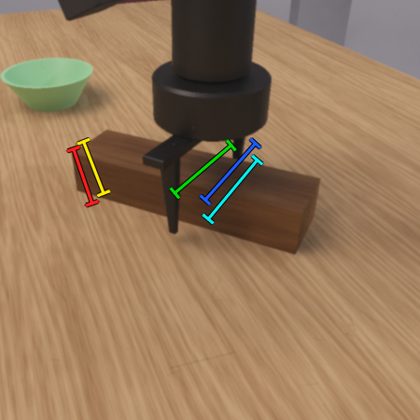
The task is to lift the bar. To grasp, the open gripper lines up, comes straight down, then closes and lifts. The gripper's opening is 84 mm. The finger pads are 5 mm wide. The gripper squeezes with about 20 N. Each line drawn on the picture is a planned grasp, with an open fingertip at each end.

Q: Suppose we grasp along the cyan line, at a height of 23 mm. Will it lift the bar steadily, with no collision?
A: Yes.
